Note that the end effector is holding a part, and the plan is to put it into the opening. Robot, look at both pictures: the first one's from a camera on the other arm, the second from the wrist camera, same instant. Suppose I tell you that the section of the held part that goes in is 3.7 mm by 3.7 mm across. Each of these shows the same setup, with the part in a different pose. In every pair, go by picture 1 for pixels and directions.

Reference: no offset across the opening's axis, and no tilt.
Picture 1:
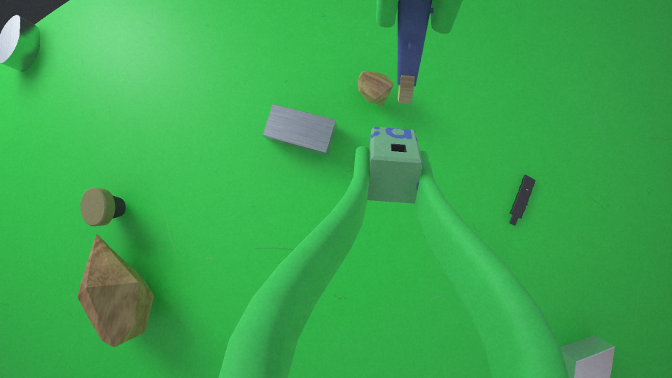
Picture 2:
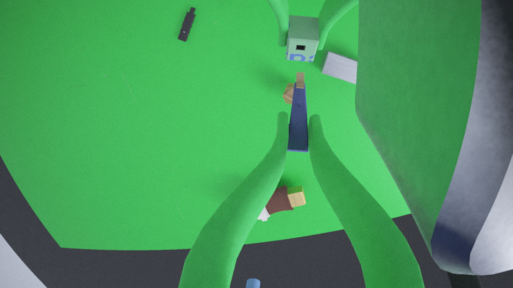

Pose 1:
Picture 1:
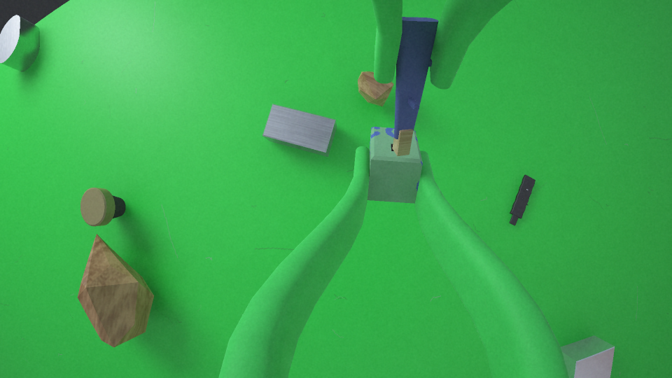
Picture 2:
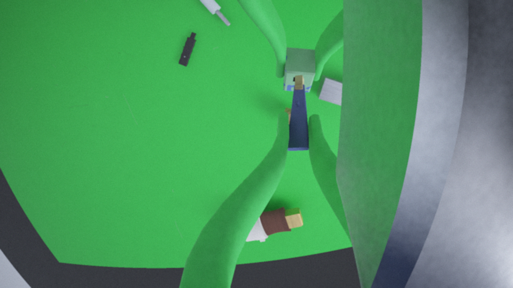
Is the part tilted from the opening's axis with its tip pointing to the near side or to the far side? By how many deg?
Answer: far side, 5 deg
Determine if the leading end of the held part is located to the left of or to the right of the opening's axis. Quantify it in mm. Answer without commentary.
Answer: right, 0.8 mm
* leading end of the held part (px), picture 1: (400, 151)
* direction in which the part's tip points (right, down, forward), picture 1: [-0.01, 0.75, 0.66]
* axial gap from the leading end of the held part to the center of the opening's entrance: 3.1 mm

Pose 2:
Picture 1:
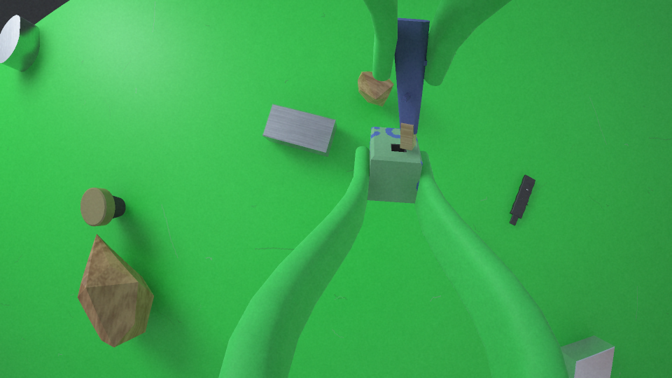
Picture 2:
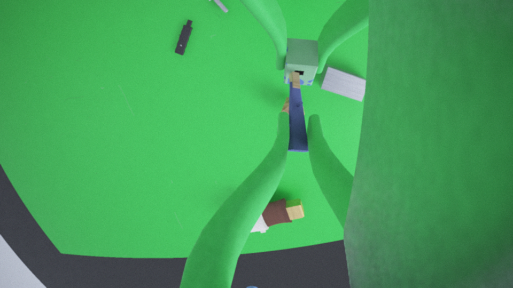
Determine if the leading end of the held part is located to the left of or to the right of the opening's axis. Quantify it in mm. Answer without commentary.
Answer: right, 2.8 mm
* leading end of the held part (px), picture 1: (408, 146)
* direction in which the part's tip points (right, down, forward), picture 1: [0.07, 0.80, 0.59]
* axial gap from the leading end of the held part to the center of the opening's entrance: 1.5 mm

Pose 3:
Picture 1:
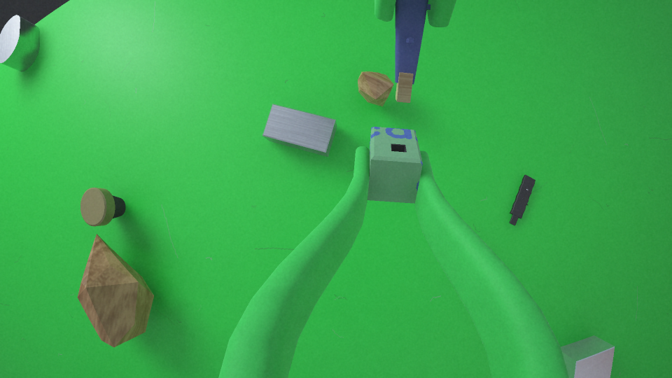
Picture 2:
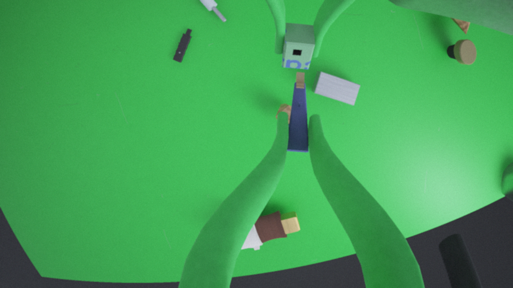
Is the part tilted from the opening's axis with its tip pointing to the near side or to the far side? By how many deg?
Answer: near side, 10 deg
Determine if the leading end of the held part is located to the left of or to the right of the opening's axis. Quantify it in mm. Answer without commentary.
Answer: left, 0.5 mm
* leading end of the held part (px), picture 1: (402, 101)
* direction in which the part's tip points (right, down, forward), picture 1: [-0.05, 0.89, 0.45]
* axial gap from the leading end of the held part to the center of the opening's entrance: 16.6 mm

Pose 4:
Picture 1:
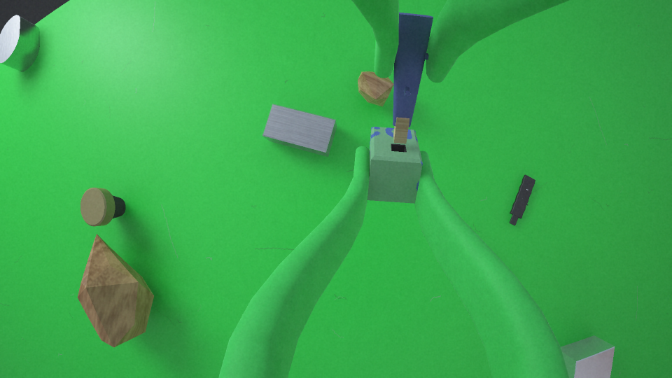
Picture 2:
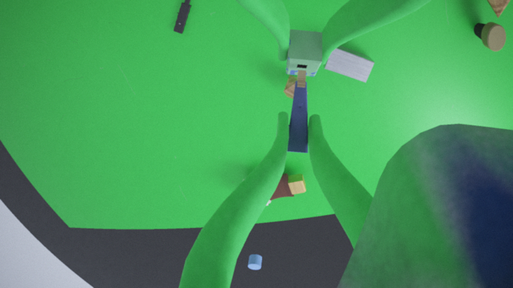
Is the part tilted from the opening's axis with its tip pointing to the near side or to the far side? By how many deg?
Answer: 0 deg
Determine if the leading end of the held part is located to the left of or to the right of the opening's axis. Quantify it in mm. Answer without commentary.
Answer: 0.0 mm
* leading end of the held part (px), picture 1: (399, 140)
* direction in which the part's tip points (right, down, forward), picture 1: [-0.02, 0.80, 0.60]
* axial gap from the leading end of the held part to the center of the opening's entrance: 2.6 mm
